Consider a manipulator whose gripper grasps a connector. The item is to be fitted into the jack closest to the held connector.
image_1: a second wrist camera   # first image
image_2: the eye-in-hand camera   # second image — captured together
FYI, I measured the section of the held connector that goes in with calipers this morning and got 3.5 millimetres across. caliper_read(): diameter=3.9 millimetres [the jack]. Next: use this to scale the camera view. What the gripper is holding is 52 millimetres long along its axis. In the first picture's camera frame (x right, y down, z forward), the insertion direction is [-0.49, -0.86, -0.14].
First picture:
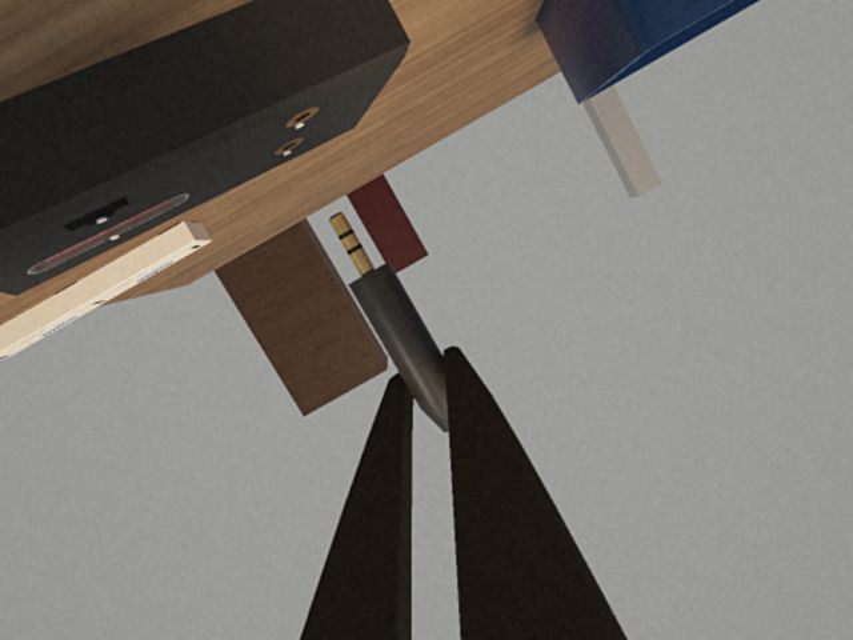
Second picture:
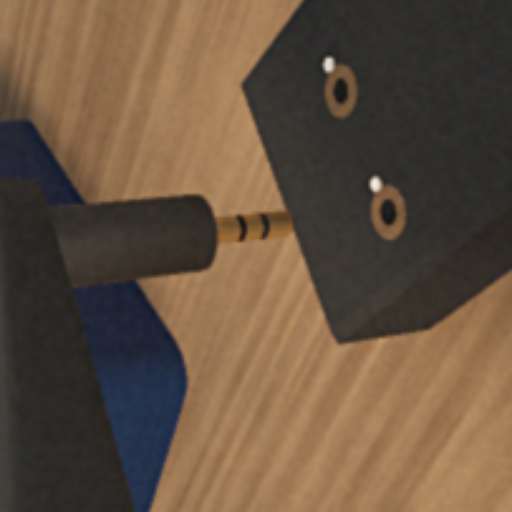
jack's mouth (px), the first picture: (302, 117)
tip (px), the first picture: (334, 214)
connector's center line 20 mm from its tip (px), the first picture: (382, 297)
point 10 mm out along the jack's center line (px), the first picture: (326, 159)
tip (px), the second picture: (289, 223)
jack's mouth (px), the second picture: (388, 212)
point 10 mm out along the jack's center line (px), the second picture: (332, 218)
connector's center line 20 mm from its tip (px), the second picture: (157, 237)
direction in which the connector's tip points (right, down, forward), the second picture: [0.89, -0.14, 0.43]
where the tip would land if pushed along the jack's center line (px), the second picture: (413, 209)
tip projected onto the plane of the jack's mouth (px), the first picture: (282, 123)
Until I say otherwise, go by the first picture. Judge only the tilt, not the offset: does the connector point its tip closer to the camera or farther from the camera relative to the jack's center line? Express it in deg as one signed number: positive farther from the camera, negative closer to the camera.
0
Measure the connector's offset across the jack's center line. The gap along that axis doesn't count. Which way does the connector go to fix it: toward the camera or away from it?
Away from the camera, 3.8 mm.
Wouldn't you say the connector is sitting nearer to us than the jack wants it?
Yes
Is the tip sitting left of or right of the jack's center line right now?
left
